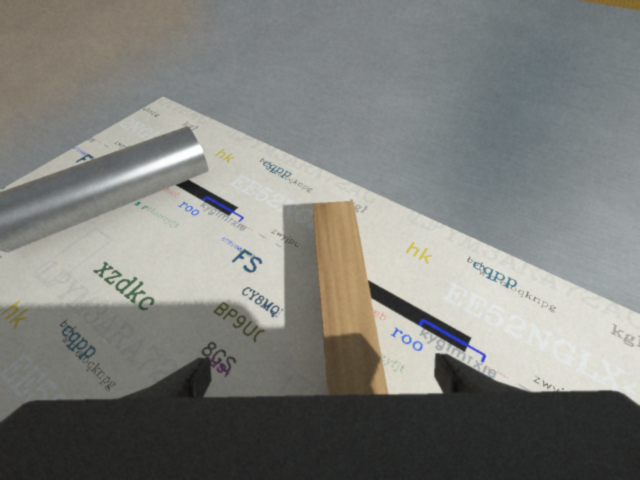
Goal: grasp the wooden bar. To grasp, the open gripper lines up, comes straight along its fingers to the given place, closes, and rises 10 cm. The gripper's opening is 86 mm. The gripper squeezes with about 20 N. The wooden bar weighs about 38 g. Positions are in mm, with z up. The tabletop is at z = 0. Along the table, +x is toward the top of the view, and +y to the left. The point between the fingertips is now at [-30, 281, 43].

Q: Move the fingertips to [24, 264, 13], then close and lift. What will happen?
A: It's held firmly, and lifts cleanly.

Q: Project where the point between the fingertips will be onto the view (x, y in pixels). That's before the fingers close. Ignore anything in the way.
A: [353, 286]
